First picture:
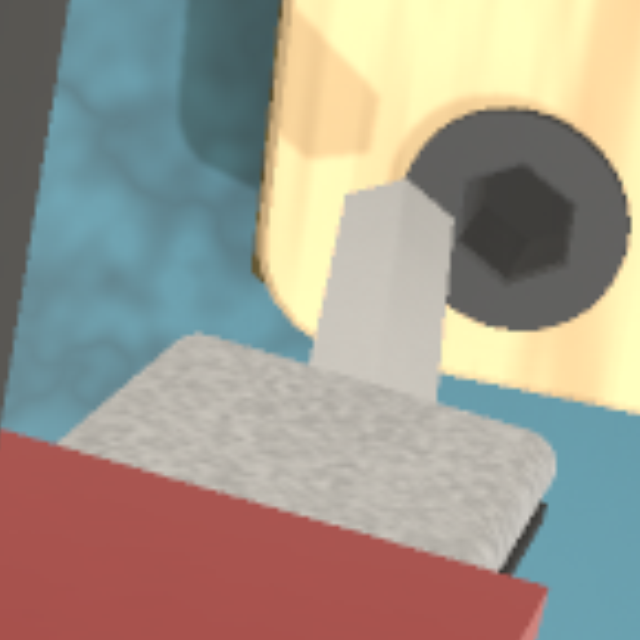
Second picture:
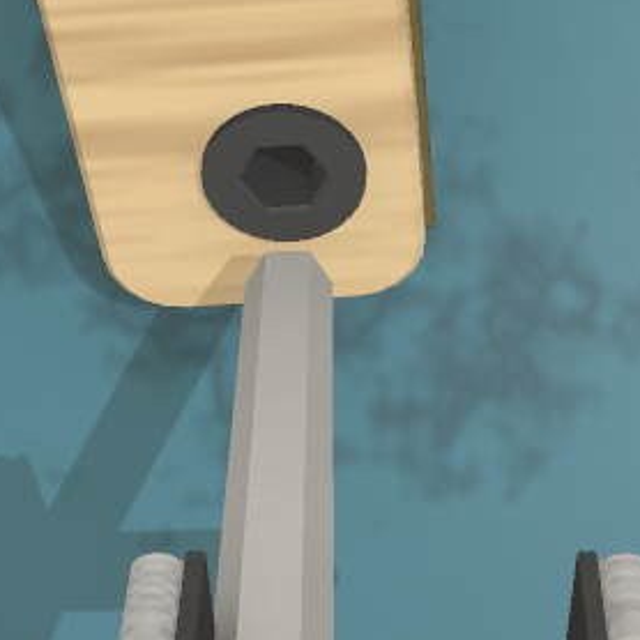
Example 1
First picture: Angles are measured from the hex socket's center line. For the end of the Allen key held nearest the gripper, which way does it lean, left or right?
right
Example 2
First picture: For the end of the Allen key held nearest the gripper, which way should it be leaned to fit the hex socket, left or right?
left
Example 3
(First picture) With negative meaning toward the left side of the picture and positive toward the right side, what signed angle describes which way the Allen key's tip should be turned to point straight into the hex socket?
+9.0°
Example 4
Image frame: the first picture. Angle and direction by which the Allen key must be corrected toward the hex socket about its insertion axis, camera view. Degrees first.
4.5° counterclockwise
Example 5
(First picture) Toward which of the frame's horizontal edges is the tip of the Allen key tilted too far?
Toward the top edge
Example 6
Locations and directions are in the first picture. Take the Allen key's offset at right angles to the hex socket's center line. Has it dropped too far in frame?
No
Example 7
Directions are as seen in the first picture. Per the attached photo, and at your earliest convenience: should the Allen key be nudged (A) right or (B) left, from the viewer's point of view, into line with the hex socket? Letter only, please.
A
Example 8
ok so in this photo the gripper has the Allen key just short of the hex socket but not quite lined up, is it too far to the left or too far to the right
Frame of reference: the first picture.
too far to the left
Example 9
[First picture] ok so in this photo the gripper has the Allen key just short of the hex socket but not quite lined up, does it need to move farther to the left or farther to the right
farther to the right
